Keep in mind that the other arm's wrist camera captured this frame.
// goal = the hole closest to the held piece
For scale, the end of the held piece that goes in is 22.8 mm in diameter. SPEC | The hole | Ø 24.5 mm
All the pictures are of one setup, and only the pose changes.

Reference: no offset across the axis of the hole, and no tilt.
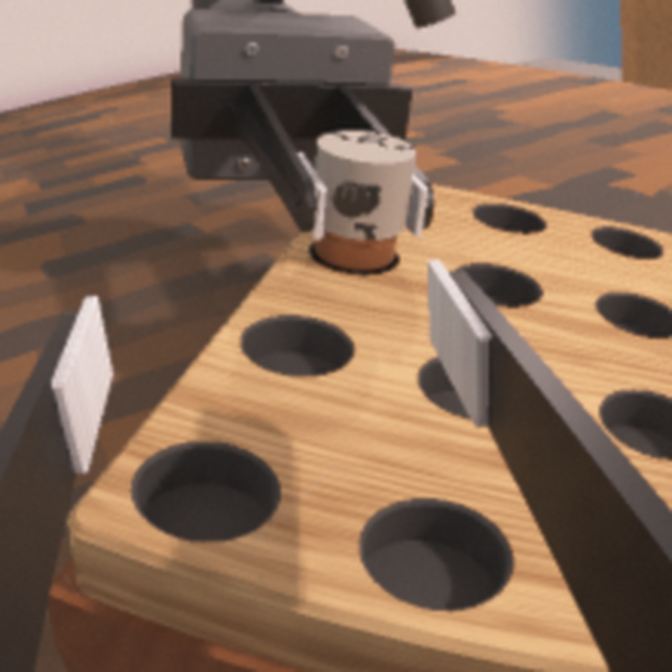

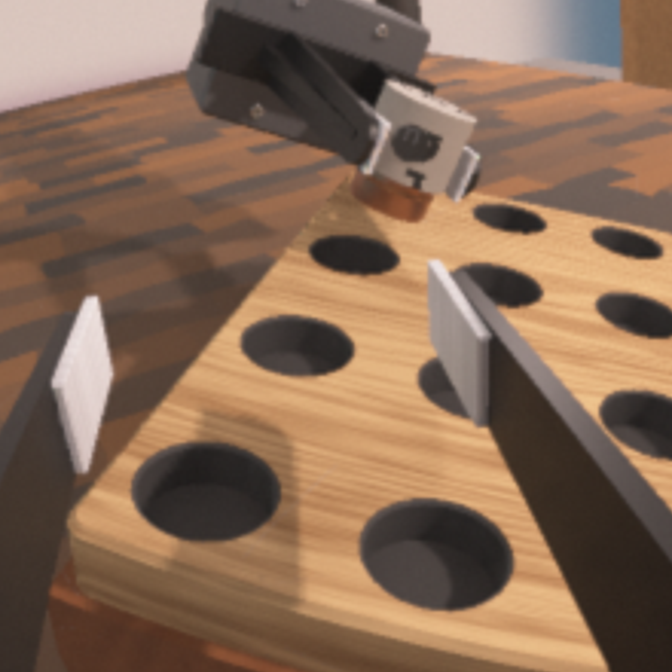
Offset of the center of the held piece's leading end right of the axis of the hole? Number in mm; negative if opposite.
+7
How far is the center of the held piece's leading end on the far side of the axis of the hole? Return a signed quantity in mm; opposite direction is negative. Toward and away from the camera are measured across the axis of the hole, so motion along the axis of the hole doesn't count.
+3
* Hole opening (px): (354, 254)
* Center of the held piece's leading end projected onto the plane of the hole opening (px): (379, 253)

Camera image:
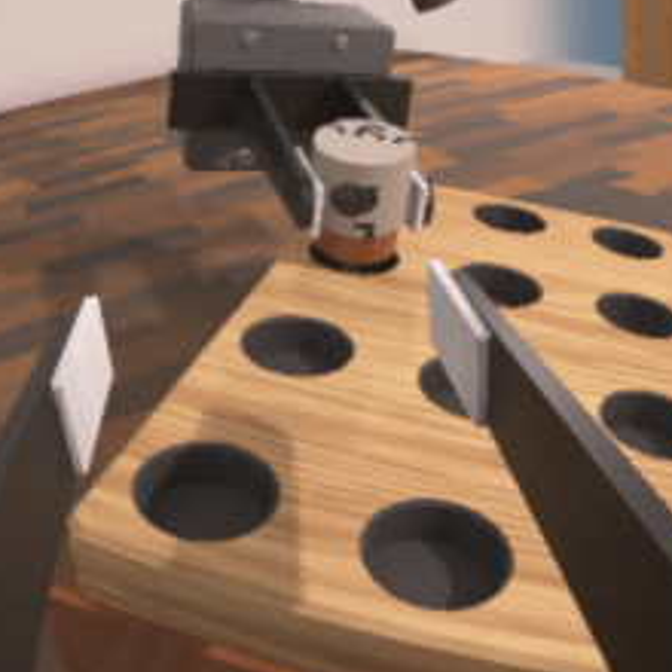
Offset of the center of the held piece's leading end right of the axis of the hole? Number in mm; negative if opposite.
0
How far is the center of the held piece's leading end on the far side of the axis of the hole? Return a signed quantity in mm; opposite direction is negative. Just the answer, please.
0
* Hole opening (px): (354, 254)
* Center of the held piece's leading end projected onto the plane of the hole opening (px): (354, 254)

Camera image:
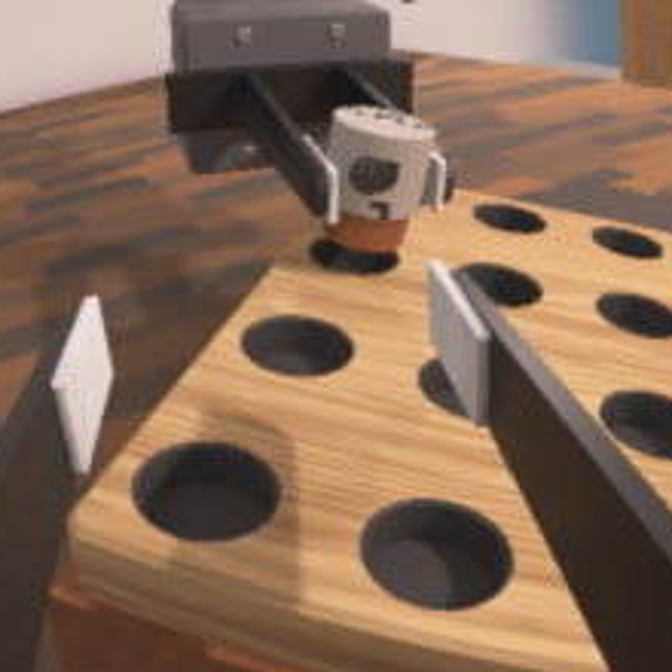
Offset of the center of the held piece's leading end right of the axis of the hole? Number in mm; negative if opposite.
+2
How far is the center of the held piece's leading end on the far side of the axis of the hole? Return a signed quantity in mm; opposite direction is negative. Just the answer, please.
-7
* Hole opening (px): (354, 254)
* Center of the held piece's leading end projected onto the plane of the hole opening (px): (358, 265)

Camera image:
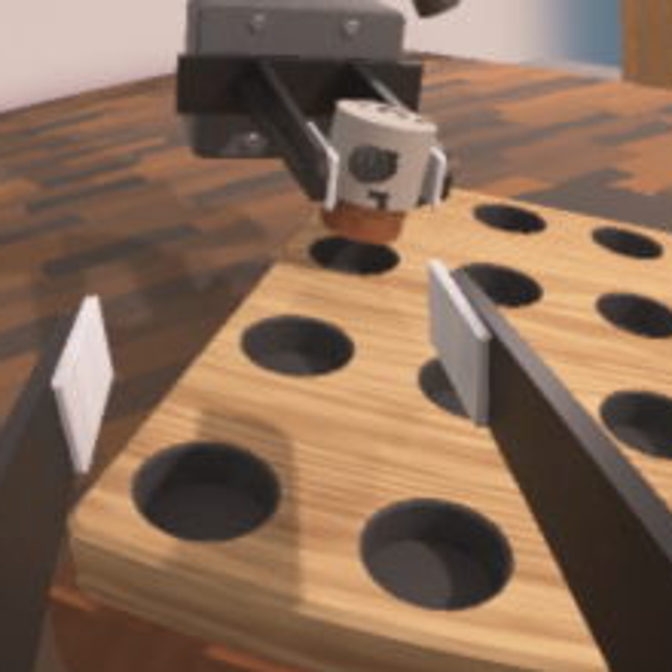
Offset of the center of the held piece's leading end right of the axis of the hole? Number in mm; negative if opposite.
+1
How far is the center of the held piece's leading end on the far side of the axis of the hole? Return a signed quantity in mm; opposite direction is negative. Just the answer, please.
-6
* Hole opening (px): (354, 254)
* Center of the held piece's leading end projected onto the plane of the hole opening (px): (355, 263)

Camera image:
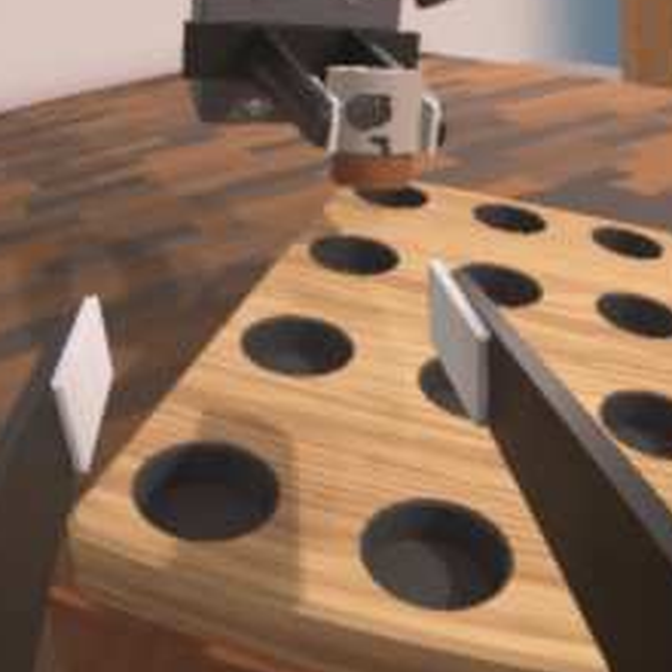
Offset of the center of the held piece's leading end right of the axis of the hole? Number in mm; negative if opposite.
+2
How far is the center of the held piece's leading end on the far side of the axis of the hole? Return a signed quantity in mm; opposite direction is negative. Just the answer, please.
+7
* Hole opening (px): (354, 254)
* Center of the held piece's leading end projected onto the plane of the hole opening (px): (362, 244)

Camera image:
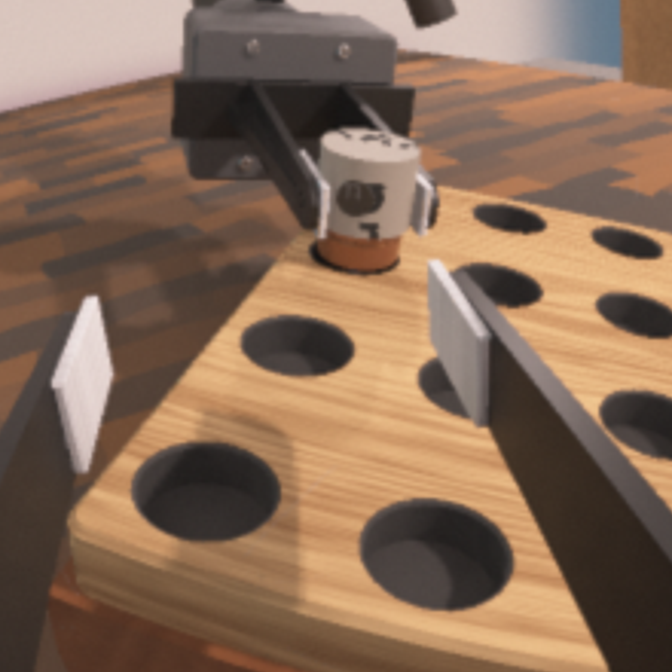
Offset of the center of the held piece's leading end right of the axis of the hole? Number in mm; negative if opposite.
+1
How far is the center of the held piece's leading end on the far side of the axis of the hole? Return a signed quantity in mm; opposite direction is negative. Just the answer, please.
-2
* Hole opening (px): (354, 254)
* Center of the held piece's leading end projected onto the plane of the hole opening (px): (357, 257)

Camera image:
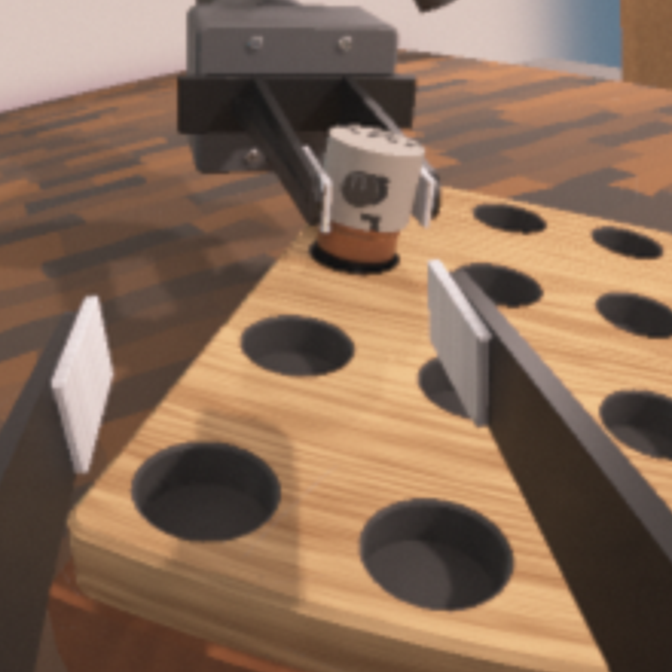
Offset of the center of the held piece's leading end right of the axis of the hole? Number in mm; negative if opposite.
0
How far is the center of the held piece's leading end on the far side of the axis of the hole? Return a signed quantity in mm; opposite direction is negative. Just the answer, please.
+2
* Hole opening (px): (354, 254)
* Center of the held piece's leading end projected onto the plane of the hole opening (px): (354, 251)
